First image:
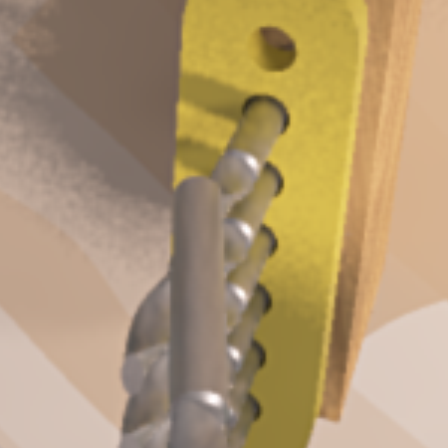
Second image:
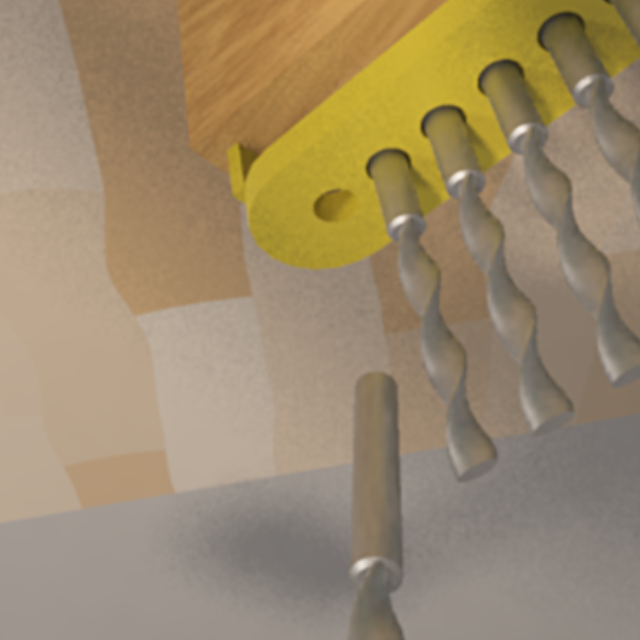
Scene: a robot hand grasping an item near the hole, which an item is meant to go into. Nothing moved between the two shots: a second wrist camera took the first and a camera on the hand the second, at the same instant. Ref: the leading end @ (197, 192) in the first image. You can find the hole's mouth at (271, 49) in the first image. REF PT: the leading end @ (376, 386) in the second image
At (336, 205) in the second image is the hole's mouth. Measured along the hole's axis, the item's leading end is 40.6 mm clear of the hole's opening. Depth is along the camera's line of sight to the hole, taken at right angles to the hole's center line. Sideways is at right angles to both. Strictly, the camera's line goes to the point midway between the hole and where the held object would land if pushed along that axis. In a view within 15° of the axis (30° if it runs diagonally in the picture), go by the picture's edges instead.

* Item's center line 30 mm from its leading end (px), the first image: (198, 365)
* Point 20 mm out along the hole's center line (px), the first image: (236, 111)
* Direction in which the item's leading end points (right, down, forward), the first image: [0.01, -0.43, 0.90]
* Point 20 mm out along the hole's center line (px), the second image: (354, 288)
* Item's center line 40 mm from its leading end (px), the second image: (376, 599)
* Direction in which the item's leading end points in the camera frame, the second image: [0.01, -0.43, 0.90]
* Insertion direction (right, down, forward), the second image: [-0.18, -0.65, 0.74]
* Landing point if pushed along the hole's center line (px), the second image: (334, 203)
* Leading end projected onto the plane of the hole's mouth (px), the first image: (275, 51)

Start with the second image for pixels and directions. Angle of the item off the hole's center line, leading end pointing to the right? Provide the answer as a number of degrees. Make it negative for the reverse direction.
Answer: 8.0

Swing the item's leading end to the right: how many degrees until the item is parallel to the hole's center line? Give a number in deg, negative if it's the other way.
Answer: -8.0

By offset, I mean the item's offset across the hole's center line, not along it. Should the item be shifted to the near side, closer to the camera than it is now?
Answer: No

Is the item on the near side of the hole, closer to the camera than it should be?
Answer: Yes

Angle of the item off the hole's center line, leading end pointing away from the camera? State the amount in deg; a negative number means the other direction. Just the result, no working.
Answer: 17.0

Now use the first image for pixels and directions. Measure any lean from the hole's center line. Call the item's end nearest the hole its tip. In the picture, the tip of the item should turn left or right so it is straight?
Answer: right

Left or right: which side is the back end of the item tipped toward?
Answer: Right
